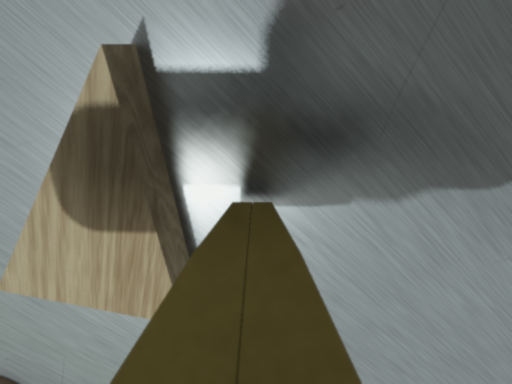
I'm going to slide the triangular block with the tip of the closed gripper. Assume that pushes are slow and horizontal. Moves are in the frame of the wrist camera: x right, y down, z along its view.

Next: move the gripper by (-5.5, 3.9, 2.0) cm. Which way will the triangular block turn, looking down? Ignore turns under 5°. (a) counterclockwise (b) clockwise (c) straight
b

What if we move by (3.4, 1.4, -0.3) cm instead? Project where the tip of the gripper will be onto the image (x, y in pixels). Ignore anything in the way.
(355, 252)
